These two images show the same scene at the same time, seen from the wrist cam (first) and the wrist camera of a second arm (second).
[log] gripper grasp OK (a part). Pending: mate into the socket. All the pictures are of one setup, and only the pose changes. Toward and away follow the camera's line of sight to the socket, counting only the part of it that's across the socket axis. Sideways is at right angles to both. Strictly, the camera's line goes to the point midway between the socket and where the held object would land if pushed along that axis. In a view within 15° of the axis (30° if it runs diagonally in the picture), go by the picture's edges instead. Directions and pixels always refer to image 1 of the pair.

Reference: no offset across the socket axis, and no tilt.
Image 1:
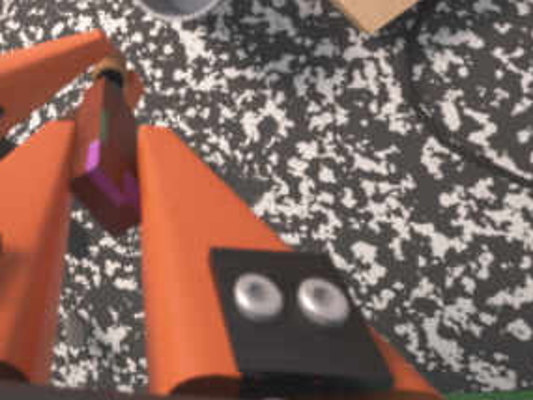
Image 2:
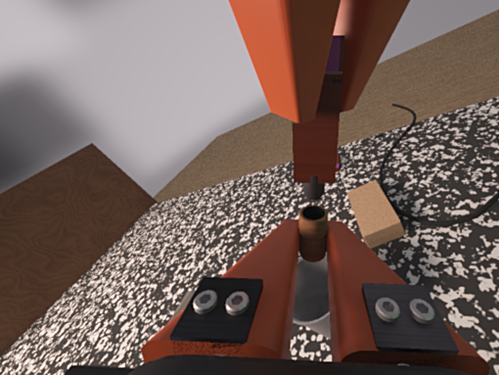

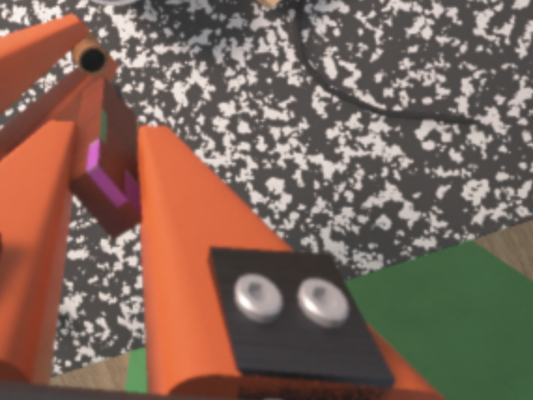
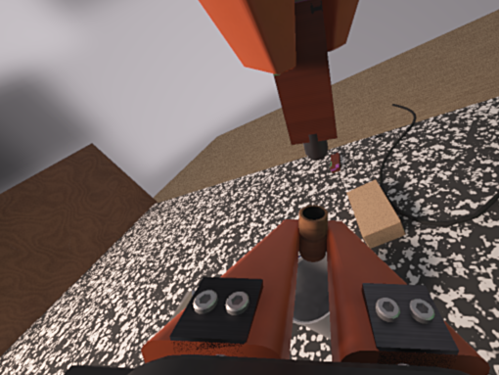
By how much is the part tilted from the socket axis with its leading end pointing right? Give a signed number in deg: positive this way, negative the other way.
12.5
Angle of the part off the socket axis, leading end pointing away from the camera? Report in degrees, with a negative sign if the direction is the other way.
8.6
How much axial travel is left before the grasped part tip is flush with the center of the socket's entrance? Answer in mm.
27.0 mm

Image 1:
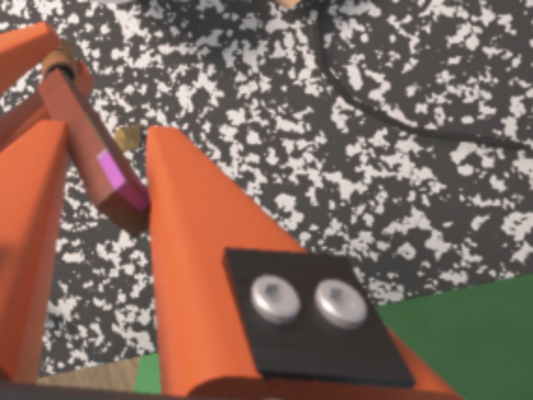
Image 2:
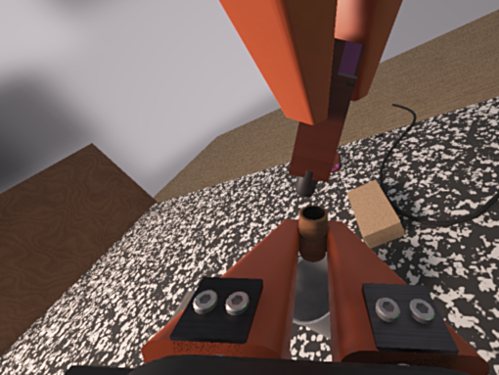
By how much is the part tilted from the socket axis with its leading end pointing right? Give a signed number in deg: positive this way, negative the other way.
-12.7
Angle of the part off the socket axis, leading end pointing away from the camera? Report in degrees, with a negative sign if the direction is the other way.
-6.3
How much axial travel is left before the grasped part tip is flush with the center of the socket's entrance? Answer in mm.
9.1 mm

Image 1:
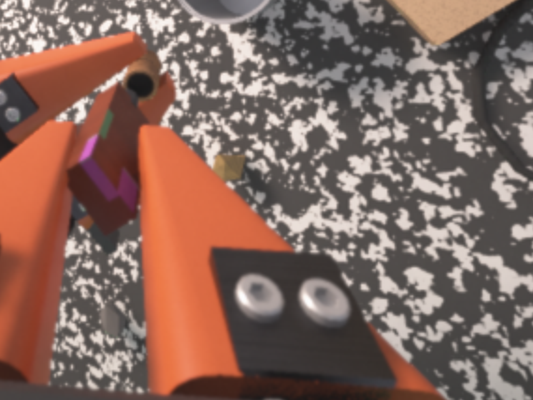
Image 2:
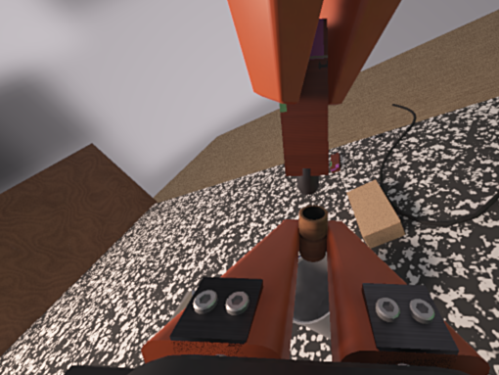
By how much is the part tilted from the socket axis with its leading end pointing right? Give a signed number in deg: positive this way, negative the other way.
-0.2
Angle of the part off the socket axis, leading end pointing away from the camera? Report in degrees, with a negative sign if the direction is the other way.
4.8
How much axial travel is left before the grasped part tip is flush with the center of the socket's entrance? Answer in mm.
12.4 mm
